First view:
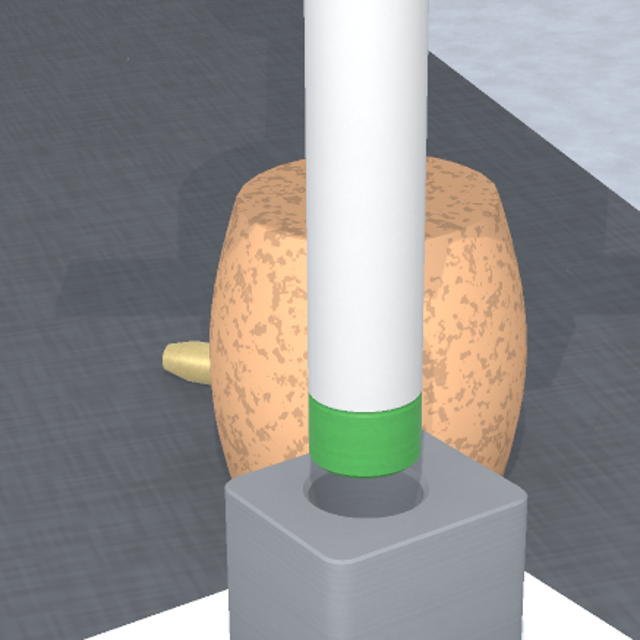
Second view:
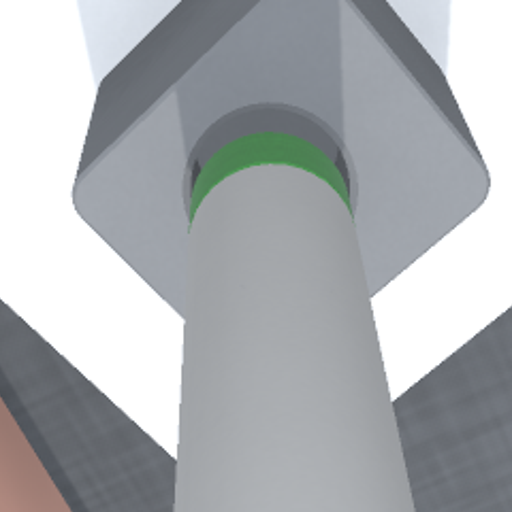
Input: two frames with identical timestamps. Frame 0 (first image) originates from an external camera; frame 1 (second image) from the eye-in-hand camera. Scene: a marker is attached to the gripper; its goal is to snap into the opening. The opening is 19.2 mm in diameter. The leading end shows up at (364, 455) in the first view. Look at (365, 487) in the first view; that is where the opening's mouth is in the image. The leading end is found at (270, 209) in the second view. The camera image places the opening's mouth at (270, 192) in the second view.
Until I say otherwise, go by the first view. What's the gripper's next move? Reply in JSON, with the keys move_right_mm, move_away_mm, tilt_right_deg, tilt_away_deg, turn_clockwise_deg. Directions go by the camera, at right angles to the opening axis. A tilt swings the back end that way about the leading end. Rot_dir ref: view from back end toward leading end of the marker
{"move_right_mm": 0.2, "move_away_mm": 0.0, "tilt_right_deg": 0, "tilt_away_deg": 0, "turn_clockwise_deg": 0}
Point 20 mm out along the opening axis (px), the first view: (366, 379)
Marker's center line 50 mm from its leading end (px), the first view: (365, 169)
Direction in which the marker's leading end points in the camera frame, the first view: [0.05, 0.87, 0.48]
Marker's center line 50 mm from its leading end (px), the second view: (284, 399)
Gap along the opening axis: 6 mm
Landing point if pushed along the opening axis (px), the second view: (268, 192)
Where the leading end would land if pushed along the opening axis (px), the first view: (364, 487)
